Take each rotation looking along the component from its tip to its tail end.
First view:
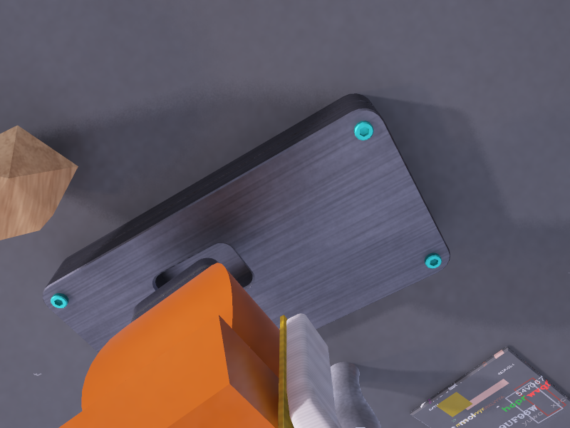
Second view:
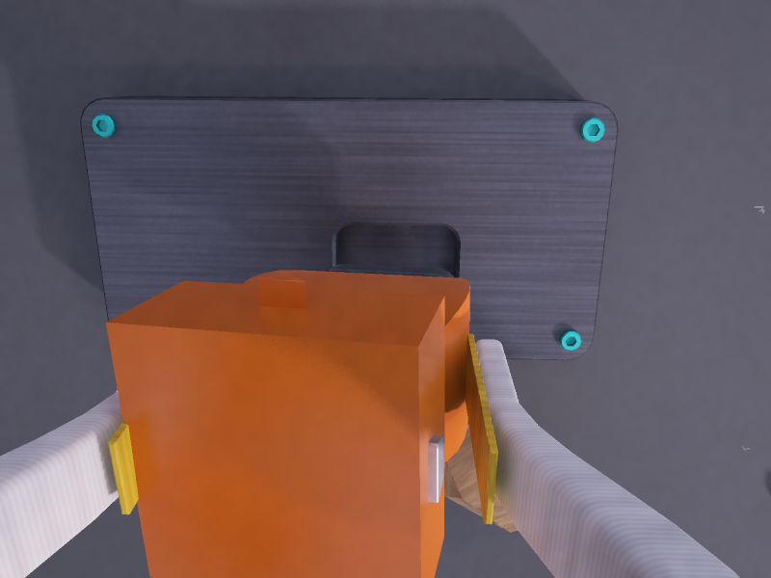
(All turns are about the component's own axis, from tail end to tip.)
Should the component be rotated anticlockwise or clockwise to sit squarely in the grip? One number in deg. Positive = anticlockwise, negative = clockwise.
2

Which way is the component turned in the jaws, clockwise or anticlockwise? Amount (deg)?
2 degrees clockwise
